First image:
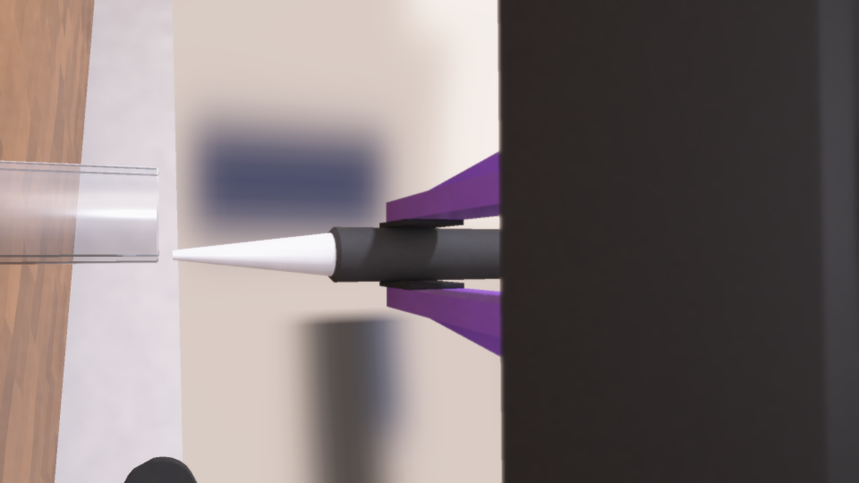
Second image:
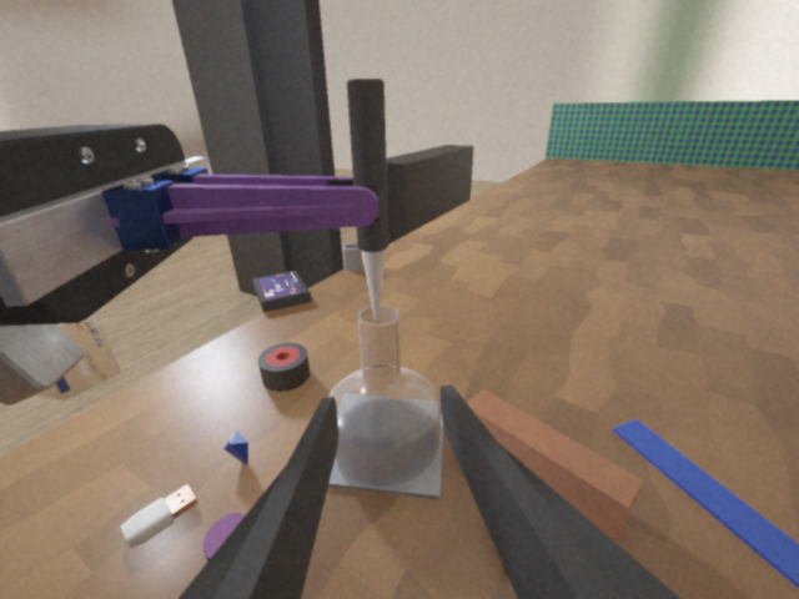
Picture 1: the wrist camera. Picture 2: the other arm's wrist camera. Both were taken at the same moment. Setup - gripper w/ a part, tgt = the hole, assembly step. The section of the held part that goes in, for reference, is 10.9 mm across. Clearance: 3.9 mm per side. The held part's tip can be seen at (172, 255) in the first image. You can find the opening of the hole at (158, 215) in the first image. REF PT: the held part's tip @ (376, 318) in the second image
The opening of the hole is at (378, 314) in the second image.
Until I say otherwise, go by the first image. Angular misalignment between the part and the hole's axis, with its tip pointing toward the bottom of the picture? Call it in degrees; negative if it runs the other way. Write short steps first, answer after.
Tip at (172, 255)
50 mm back along its center line: (380, 254)
If it were straight, that would be at (380, 253)
The difference has a component of 0.6 px toward the bottom of the picture
At about 3.85 px/mm, that's 0.6 / 3.85 = 0.2 mm
Its rear end leans asin(0.2 / 50) = 0° that way
=> 0
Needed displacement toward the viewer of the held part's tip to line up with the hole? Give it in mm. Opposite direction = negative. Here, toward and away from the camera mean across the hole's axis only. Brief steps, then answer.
The first image: tip at (172, 255), hole at (158, 215)
The second image: tip at (376, 318), hole at (378, 314)
Let g be the gap along the axis, d the offset away from the first image's camera, and s the offset downward in the first image
s ≈ 9.1 mm
In the first image it looks 3.0 mm out along the axis: 1.0 g - 0.01 d = 3.0
In the second image it looks -1.1 mm across the axis (right is positive): 1.0 d + 0.02 s = -1.1
Solving: g = 3.0 mm, d = -1.3 mm
=> -1.3
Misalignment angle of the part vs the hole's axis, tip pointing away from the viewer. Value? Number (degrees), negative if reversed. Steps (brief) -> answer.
Tip at (172, 255)
50 mm back along its center line: (380, 254)
If it were straight, that would be at (380, 253)
The difference has a component of 0.2 px away from the viewer
At about 1.25 px/mm, that's 0.2 / 1.25 = 0.2 mm
Its rear end leans asin(0.2 / 50) = 0° that way
=> 0
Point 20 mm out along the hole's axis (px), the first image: (248, 216)
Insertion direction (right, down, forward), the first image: [-0.92, 0.00, -0.39]
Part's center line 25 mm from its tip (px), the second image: (374, 272)
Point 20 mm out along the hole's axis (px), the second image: (377, 279)
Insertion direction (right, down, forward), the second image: [0.02, 0.89, 0.46]
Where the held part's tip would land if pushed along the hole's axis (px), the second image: (377, 324)
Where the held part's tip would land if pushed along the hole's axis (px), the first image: (158, 255)
